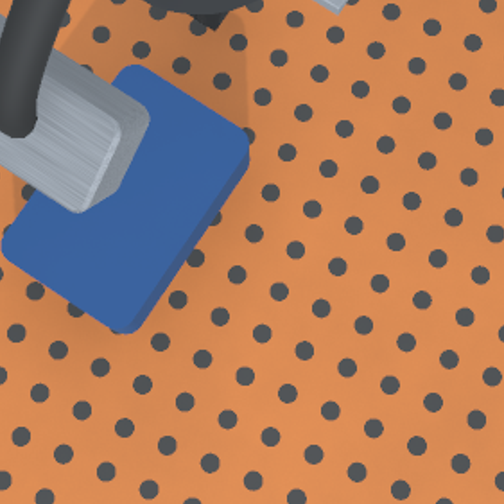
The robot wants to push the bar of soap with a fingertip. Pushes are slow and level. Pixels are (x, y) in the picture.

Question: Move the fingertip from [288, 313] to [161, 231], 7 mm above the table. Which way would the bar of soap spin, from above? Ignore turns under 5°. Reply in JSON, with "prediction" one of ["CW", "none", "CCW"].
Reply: {"prediction": "none"}
